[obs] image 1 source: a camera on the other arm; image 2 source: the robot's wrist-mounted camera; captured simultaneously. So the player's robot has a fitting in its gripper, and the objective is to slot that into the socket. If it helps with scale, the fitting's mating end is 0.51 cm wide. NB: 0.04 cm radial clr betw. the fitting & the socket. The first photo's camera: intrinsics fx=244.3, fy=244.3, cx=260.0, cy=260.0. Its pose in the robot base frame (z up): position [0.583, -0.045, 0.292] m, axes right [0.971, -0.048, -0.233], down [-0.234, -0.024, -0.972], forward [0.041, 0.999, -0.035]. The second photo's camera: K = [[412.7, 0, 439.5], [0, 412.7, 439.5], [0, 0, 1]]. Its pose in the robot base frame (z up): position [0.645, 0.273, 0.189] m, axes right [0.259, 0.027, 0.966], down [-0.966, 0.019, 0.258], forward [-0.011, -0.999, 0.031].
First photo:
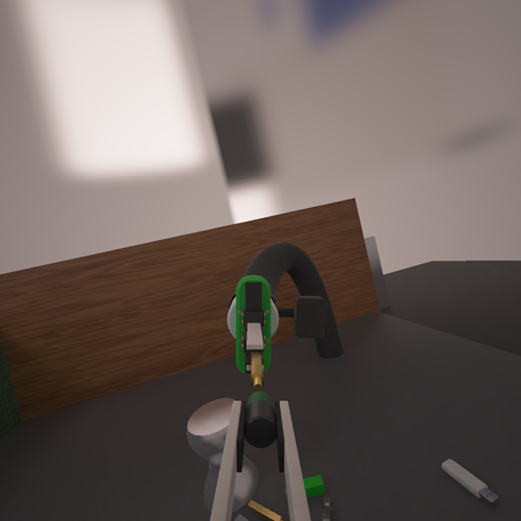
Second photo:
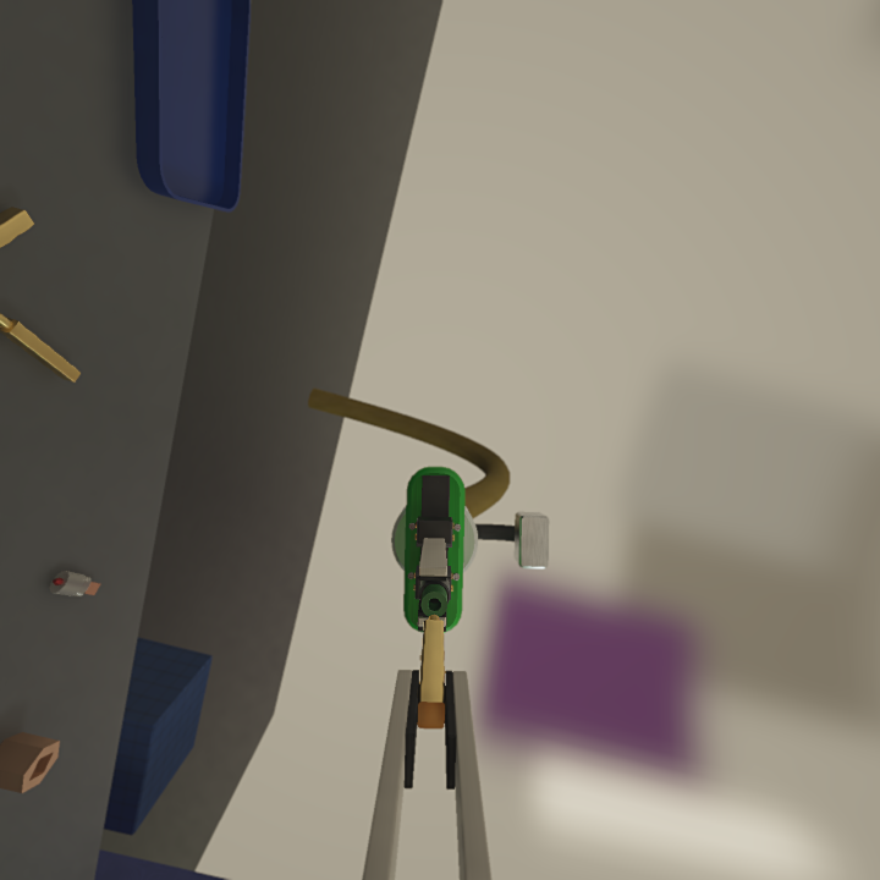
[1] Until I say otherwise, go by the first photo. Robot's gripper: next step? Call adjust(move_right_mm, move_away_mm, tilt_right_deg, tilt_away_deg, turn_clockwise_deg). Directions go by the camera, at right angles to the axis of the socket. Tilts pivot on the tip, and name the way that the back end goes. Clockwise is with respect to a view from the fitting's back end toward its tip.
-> adjust(0.2, 0.0, 0, 0, 0)

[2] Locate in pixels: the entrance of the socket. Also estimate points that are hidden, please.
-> (259, 402)

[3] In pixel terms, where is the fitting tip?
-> (257, 387)

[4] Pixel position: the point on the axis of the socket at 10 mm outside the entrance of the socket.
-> (258, 392)

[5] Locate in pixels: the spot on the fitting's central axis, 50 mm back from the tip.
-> (256, 355)

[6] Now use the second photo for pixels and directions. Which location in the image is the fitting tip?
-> (433, 620)

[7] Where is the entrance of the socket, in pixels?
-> (434, 604)

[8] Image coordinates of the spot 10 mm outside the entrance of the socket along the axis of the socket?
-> (434, 614)

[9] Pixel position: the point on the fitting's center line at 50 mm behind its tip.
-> (431, 695)

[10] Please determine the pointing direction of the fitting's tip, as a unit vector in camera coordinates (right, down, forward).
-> [0.00, -0.01, 1.00]

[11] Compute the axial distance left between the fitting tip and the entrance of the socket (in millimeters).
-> 15 mm

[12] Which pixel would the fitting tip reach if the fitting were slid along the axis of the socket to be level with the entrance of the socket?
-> (434, 605)

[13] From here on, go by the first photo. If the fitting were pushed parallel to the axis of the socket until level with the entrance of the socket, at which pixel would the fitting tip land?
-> (258, 402)
